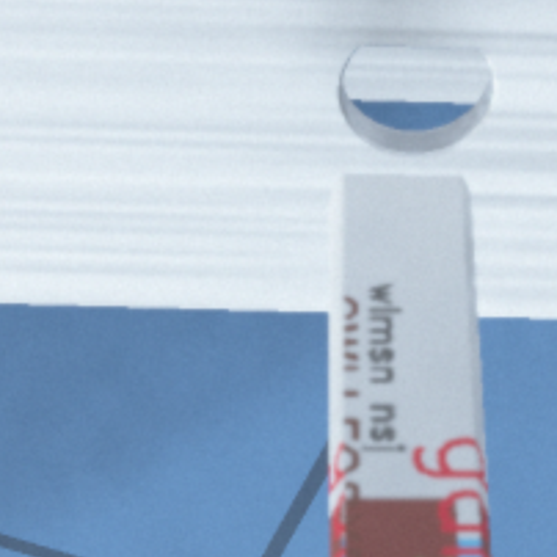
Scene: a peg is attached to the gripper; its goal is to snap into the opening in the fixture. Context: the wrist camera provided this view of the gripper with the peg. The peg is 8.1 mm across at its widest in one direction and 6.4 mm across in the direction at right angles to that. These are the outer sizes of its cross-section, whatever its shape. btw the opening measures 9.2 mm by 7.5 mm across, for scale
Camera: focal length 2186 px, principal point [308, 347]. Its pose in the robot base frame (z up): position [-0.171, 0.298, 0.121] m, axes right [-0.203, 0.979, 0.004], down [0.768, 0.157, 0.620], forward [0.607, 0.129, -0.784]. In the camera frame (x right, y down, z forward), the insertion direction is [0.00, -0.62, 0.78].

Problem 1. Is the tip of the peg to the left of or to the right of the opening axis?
Left
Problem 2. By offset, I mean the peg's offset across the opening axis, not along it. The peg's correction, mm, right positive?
1.5 mm
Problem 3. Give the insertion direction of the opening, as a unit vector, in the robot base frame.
[0.00, 0.00, -1.00]
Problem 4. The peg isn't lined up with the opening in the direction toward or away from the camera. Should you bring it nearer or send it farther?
Nearer
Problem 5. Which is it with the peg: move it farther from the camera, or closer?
Move it closer to the camera, 1.0 mm.
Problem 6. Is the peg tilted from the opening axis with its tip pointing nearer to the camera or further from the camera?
Nearer
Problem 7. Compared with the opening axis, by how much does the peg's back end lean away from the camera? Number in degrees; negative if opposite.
+11
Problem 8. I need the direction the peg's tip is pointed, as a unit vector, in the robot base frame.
[-0.18, -0.03, -0.98]
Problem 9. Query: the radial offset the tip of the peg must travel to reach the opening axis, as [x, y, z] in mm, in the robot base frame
[-1.4, 1.1, 0.0]
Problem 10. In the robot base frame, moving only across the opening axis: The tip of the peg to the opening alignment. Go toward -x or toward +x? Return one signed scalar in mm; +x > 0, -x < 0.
-1.4
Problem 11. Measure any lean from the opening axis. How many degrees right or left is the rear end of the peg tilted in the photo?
2° left.
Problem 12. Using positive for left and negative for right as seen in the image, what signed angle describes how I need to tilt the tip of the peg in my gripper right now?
2°
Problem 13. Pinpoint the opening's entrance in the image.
[417, 91]
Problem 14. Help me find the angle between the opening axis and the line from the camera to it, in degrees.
32°
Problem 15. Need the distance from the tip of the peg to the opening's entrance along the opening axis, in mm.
9.9 mm
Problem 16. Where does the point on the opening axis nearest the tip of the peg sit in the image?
[425, 183]
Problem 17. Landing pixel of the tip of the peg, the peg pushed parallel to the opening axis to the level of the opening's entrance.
[394, 107]
